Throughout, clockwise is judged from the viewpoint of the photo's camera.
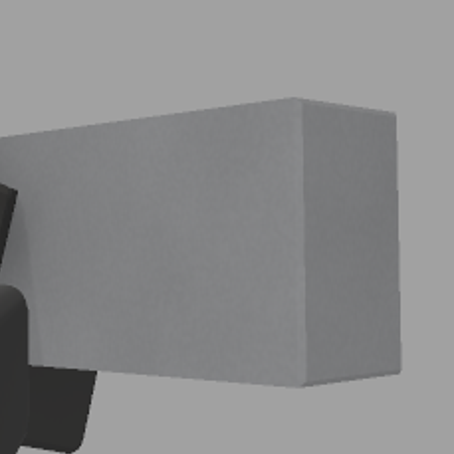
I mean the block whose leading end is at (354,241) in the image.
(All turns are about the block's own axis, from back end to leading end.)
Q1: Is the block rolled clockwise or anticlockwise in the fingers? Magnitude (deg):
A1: 16° anticlockwise
